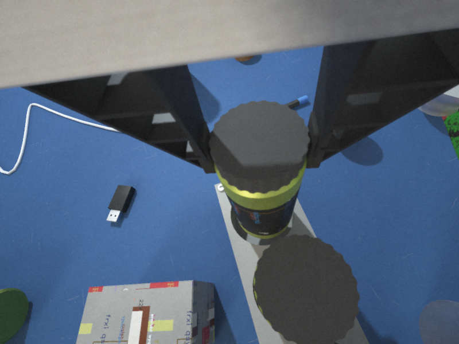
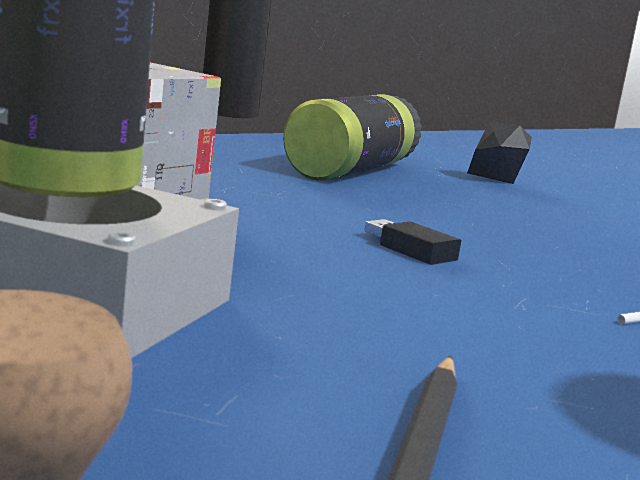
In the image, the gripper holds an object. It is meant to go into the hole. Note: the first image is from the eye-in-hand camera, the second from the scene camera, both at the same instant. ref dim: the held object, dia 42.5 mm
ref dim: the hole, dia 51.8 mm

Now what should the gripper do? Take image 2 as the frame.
It's lined up and straight, so push it straight in.
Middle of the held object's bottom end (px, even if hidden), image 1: (263, 212)
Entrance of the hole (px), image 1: (261, 212)
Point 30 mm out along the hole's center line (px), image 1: (259, 199)
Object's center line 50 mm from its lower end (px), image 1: (261, 185)
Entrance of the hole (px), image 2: (70, 199)
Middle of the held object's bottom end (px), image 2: (64, 180)
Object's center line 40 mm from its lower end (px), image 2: (72, 38)
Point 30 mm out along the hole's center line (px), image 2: (77, 95)
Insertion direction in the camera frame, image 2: [-0.13, 0.96, 0.26]
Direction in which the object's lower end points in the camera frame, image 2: [-0.13, 0.96, 0.26]
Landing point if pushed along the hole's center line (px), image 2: (63, 199)
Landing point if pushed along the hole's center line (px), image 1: (263, 214)
